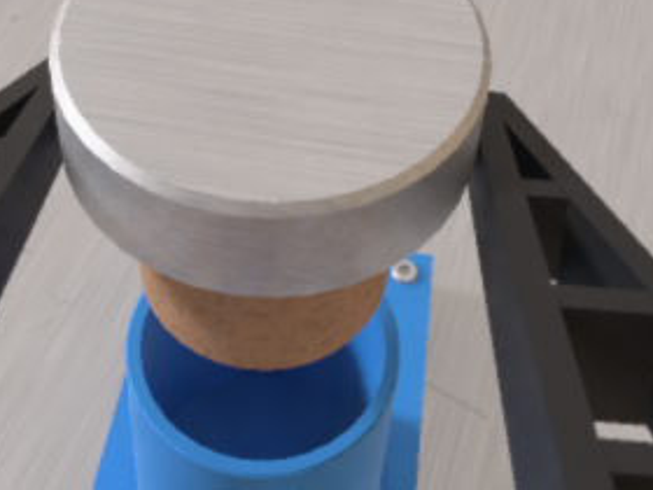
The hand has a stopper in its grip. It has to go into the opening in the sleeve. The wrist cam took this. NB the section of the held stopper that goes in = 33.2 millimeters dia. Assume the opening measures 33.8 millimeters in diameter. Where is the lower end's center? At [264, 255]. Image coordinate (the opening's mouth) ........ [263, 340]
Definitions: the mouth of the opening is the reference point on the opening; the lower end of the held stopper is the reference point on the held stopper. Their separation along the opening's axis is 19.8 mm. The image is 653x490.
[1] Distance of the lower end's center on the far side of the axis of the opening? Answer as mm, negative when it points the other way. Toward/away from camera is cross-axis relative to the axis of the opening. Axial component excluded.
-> 0
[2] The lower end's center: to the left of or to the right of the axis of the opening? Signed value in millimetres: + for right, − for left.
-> 0
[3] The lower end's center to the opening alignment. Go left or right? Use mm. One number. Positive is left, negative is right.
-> 0
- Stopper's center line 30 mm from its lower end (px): [270, 92]
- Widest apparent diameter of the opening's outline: 245 px
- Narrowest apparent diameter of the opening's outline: 221 px
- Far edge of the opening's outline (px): [267, 238]
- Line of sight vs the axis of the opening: 32°
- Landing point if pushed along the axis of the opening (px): [261, 341]
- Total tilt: 0°
